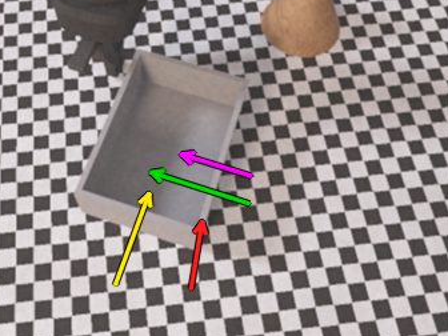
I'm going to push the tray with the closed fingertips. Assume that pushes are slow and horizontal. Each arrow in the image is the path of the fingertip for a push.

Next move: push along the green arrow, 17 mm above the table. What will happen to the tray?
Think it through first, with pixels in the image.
The push goes from (248, 203) to (151, 172).
In the image, it goes mostly left.
The center of mass is at (165, 148).
The push's line passes below the center of mass.
Pushing left, below the center of mass, turns it clockwise.
Answer: It slides, and turns clockwise by about 15° (seen from above).
